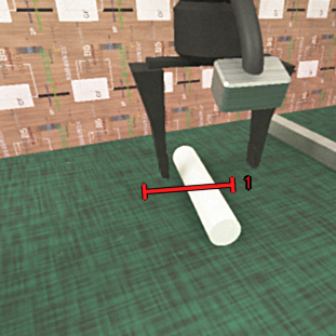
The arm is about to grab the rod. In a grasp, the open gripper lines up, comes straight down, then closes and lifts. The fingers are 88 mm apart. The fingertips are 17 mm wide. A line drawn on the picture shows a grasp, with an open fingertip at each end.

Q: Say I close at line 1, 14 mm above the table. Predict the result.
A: It's held firmly, and lifts cleanly.
